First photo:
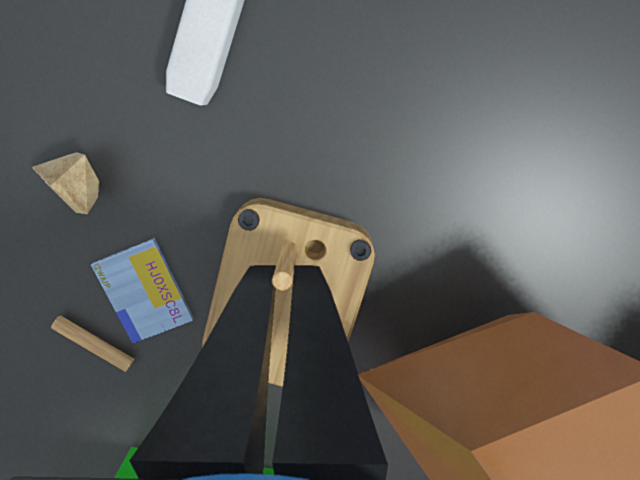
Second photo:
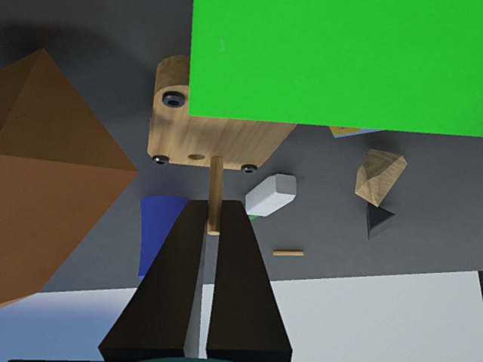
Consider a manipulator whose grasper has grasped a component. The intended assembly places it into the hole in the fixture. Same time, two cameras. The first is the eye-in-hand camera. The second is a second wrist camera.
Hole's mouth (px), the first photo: x=315, y=250
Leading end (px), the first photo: x=290, y=249
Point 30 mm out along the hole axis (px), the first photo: x=312, y=282
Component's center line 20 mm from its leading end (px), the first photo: x=285, y=269
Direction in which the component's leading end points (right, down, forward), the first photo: [0.03, -0.26, 0.96]
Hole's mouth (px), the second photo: x=196, y=157
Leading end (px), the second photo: x=216, y=158
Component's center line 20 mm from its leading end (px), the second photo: x=215, y=206
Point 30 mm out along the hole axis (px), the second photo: x=193, y=231
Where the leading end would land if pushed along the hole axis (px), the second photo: x=216, y=158
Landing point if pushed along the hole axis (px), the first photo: x=290, y=249
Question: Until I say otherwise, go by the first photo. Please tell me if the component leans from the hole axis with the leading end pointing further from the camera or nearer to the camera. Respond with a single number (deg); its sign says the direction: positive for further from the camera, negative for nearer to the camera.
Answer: 0
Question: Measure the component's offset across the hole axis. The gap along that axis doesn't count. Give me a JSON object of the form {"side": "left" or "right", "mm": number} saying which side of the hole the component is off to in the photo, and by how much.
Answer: {"side": "left", "mm": 8}
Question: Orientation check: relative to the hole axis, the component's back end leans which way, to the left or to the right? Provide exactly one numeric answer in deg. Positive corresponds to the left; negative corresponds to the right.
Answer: 0
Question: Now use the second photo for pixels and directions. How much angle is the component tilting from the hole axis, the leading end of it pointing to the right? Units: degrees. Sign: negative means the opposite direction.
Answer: 0
